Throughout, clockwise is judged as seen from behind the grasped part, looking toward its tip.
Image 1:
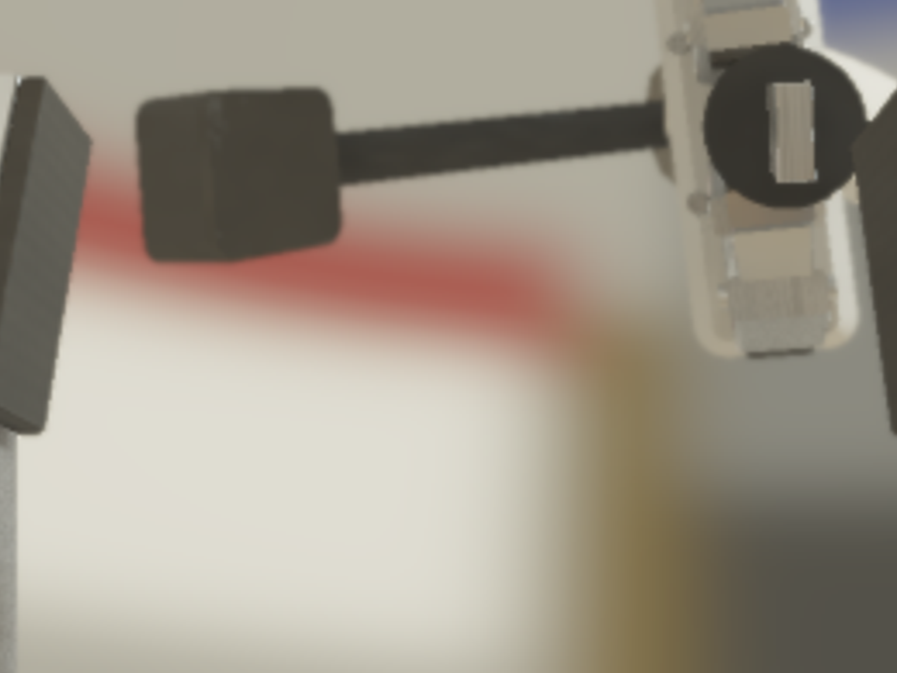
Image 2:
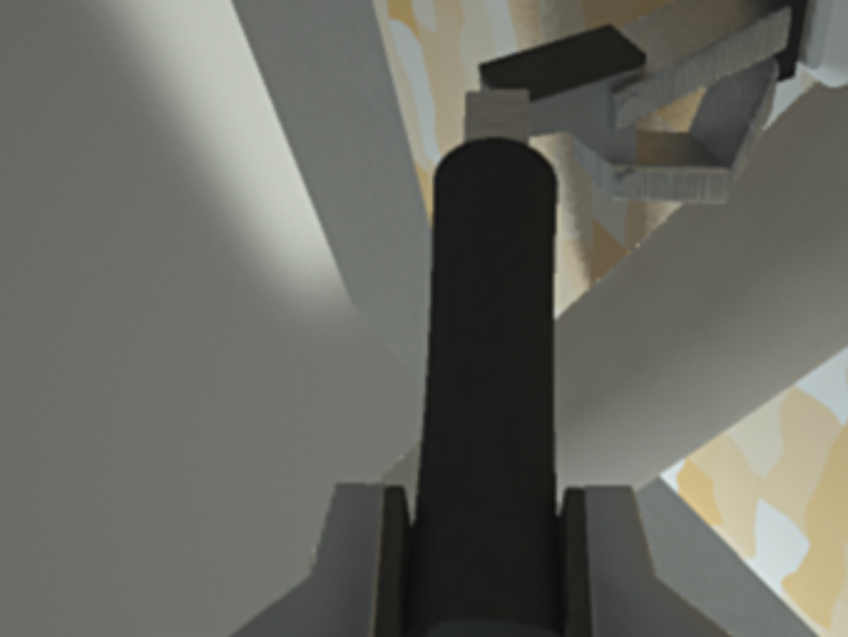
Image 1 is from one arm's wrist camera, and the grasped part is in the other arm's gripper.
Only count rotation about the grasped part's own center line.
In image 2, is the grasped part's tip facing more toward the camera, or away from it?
Away
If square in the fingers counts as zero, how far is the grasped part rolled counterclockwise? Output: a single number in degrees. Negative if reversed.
5
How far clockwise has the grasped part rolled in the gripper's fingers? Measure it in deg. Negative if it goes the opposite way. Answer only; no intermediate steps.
-5
